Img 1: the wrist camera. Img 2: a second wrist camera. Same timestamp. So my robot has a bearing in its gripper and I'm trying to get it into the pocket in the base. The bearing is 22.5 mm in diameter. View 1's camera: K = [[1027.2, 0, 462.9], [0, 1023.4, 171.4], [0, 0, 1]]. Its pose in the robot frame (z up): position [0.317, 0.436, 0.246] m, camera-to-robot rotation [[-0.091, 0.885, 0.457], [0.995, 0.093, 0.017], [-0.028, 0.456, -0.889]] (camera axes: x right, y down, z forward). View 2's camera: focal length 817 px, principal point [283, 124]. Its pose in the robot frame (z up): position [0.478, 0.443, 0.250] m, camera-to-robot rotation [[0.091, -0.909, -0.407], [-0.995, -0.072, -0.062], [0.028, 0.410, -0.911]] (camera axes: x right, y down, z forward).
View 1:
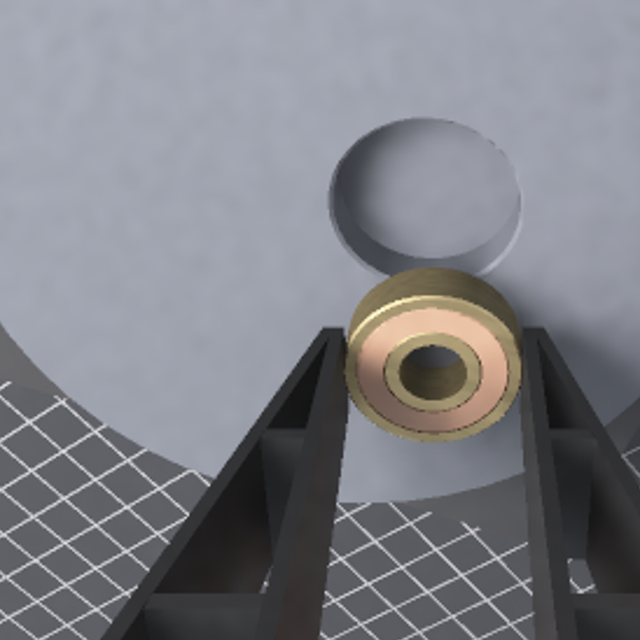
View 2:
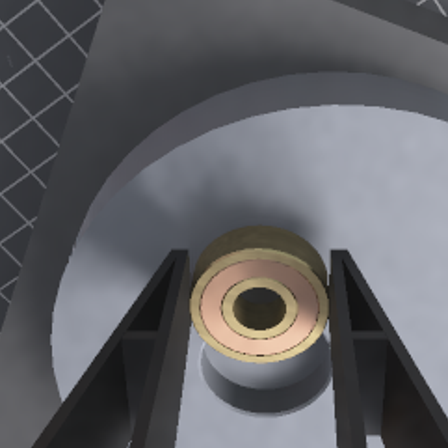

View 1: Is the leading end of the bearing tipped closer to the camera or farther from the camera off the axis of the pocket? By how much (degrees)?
Farther, 2°
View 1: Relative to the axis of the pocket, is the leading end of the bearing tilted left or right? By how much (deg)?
Left, 1°
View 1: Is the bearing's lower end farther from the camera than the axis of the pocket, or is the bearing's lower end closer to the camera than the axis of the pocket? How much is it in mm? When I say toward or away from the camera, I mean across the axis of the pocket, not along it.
Farther, 18.7 mm
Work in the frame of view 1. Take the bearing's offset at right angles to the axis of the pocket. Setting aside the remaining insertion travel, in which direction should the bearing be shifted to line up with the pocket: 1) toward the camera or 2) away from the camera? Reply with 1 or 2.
1
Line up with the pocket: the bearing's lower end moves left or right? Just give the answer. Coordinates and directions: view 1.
Left
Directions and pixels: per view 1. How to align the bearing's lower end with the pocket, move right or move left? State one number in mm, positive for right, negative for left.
-2.8
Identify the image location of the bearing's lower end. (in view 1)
[434, 341]
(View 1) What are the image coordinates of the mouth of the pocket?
[426, 207]
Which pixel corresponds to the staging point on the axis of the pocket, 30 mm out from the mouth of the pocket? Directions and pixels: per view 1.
[407, 356]
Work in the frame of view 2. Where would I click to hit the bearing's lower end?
[260, 282]
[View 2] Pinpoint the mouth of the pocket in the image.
[266, 364]
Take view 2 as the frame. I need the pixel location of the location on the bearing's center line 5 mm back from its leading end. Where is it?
[259, 301]
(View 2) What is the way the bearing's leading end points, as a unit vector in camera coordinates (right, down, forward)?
[0.00, -0.43, 0.90]
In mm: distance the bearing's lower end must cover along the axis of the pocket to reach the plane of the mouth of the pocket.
2.1 mm
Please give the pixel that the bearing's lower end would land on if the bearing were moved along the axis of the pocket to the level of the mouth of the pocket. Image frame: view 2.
[260, 275]
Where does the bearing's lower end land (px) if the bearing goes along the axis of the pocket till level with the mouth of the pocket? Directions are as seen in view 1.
[435, 331]
